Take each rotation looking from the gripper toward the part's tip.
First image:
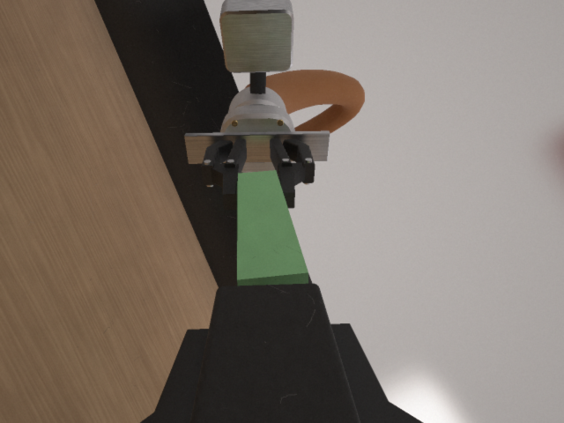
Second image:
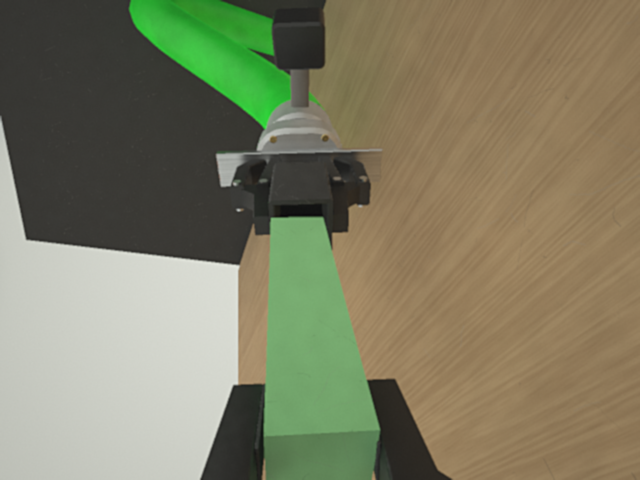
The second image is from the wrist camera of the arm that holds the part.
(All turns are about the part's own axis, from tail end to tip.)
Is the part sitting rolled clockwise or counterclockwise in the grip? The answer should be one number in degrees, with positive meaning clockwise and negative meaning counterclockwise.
3

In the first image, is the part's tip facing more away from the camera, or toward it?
Toward
